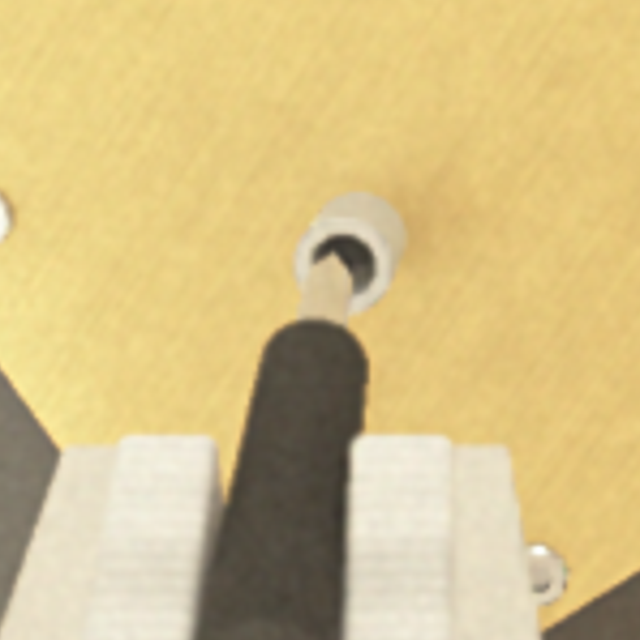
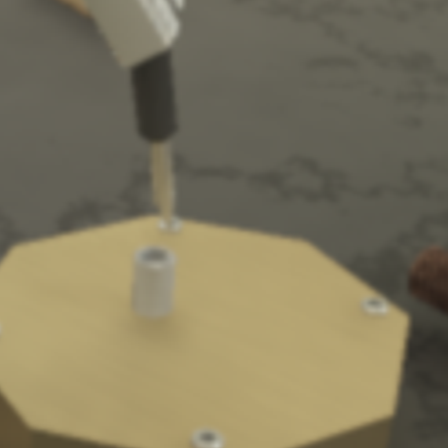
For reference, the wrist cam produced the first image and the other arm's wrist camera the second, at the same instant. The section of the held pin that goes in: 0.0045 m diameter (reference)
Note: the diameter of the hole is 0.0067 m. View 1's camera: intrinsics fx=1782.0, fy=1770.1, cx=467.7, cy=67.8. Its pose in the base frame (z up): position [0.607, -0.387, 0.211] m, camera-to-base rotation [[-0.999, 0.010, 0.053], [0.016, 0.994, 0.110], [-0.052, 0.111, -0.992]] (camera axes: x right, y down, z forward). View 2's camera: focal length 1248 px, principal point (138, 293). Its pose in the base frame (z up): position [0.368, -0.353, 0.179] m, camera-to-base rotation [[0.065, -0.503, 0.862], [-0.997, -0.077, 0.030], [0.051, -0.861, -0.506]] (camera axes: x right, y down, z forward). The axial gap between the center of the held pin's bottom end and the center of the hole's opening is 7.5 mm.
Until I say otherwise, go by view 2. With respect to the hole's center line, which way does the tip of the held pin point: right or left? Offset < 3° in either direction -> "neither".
Right
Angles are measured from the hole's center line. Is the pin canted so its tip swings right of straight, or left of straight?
Right
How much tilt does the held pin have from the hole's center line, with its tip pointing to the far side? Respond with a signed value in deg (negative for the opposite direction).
+3
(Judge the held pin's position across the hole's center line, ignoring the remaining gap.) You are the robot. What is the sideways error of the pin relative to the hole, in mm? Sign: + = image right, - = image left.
+3 mm
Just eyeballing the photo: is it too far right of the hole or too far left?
It's too far right.
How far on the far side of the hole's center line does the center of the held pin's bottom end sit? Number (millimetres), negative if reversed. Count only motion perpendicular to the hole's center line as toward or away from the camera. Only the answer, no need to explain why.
0
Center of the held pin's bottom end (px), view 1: (332, 257)
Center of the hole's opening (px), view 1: (343, 267)
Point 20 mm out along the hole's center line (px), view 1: (315, 316)
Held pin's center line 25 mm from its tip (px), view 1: (314, 366)
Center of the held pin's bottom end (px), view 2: (167, 228)
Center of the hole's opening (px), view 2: (154, 255)
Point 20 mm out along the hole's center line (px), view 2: (160, 178)
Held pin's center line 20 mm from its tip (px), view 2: (159, 151)
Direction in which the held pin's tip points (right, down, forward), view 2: [0.10, 0.83, 0.55]
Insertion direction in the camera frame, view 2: [-0.05, 0.86, 0.51]
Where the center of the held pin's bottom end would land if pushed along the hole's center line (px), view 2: (165, 256)
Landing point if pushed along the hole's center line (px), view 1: (342, 241)
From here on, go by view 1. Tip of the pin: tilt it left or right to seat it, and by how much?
Right by 4°
